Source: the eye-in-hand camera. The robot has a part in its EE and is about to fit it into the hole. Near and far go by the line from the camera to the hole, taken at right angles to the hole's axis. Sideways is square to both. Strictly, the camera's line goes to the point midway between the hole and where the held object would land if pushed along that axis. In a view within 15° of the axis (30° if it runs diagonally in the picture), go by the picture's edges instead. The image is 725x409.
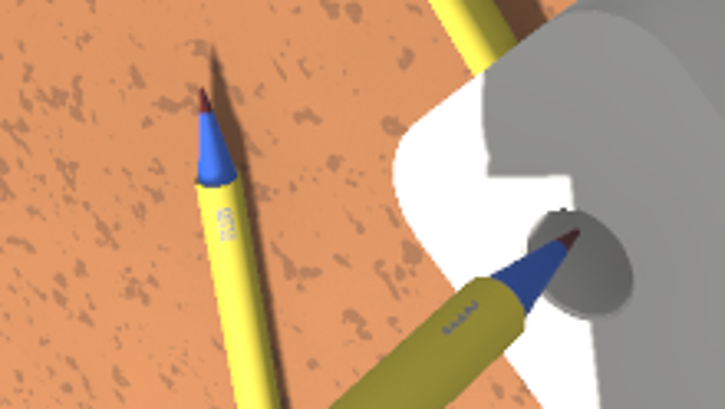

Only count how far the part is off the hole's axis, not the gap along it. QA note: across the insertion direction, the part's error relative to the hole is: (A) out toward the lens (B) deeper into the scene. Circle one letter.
A

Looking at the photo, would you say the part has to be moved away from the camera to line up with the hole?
Yes

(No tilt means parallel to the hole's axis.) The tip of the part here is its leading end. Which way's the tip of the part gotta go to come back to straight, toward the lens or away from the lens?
Away

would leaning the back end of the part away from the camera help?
no

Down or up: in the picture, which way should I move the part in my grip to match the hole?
down
